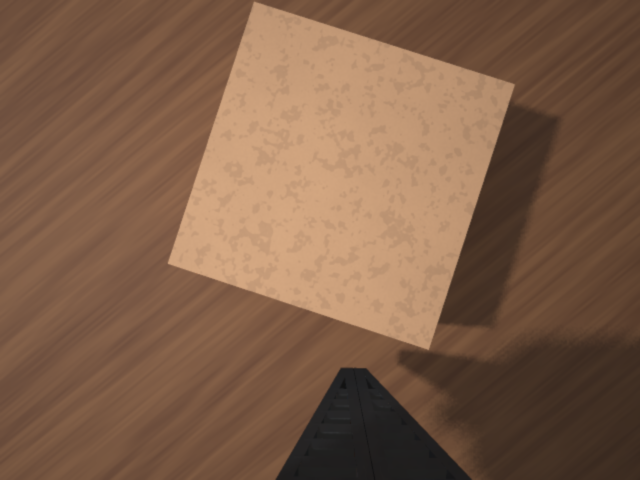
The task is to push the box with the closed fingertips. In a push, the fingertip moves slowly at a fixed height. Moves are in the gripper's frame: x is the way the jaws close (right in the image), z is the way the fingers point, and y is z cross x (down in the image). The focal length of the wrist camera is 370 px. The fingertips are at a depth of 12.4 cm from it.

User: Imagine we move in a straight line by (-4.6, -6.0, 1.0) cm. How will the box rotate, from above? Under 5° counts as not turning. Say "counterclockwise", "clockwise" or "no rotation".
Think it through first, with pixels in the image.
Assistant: The push goes from (353, 375) to (218, 192).
In the image, it goes mostly up.
The center of mass is at (338, 185). Projected to the push's height, it's at (339, 181).
The push's line passes left of the center of mass.
Pushing up, left of the center of mass, turns it clockwise.
Answer: clockwise

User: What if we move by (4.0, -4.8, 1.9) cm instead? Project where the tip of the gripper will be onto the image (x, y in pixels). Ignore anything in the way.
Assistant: (461, 227)

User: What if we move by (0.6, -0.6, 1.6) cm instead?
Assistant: (366, 339)

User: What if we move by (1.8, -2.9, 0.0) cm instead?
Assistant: (411, 292)

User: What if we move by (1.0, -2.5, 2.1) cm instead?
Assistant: (377, 285)

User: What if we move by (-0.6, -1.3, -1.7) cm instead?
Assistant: (338, 364)

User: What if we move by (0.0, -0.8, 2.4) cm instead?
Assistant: (349, 324)
